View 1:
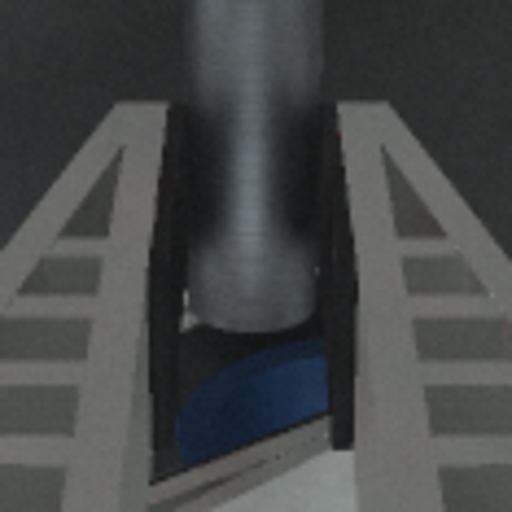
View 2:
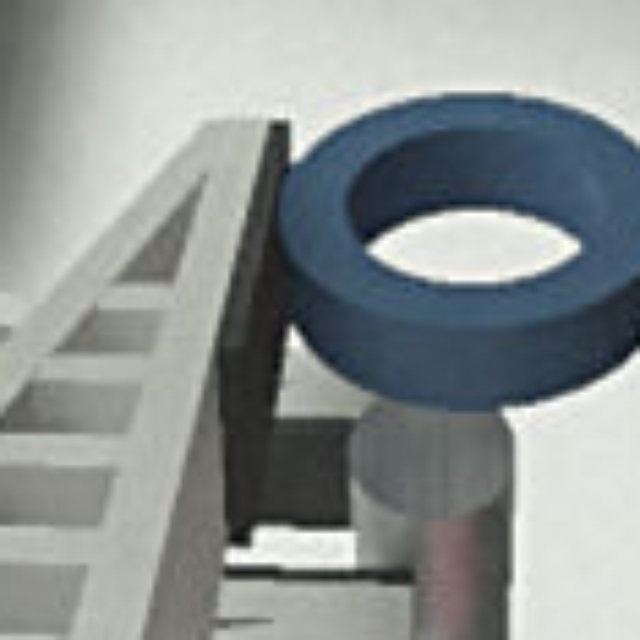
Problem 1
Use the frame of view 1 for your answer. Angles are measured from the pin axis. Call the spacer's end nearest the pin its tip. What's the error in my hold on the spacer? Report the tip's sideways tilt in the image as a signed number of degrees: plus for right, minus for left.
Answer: -12°

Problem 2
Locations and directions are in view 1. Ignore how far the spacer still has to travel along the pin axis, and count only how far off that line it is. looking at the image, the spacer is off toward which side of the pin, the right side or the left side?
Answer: the right side

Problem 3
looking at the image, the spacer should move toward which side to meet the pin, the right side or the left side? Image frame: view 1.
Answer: the left side

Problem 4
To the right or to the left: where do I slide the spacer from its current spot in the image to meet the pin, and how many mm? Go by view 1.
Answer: To the left, 4.6 mm

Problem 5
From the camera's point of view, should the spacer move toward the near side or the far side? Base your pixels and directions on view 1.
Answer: Toward the near side.

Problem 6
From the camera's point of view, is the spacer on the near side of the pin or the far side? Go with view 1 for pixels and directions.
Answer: The far side.
